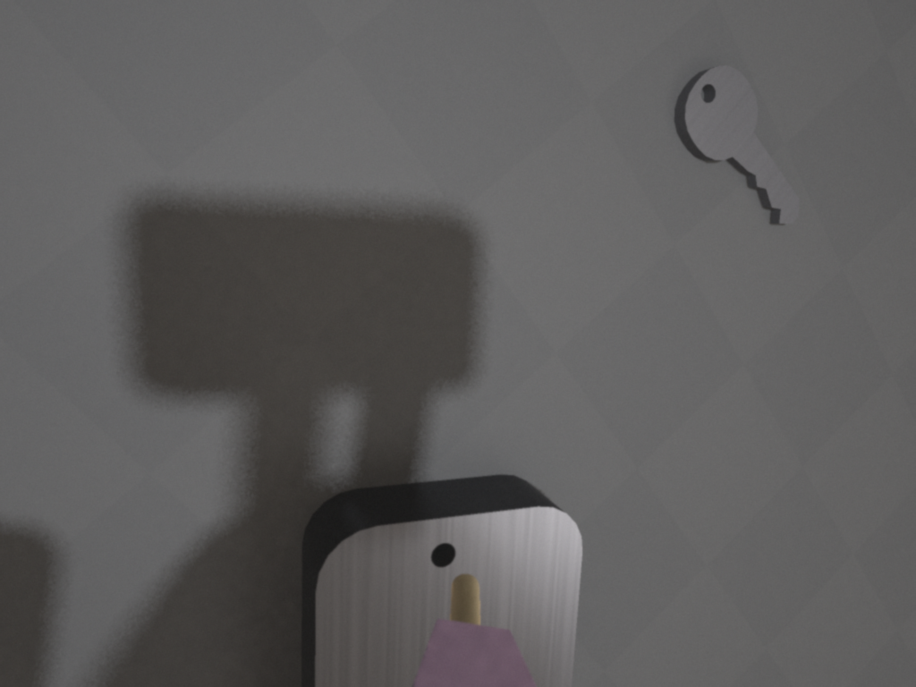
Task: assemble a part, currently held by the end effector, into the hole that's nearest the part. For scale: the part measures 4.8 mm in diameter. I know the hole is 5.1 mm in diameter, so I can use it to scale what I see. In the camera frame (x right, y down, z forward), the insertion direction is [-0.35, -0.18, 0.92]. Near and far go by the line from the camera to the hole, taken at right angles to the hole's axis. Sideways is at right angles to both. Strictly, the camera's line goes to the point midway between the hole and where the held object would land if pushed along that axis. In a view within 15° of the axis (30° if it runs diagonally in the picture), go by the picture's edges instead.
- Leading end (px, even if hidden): (465, 585)
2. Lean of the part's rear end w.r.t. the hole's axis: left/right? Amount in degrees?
16.6 degrees left
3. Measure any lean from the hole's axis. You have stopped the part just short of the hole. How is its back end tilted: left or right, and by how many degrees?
Left, 16.6°
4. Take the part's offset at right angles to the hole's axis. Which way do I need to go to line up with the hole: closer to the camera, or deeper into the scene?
Deeper into the scene.
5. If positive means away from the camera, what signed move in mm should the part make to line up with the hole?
+1 mm
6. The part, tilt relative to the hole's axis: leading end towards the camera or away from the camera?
Away
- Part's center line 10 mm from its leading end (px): (465, 616)
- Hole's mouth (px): (443, 555)
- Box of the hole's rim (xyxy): [430, 542, 455, 567]
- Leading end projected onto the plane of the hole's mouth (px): (441, 551)
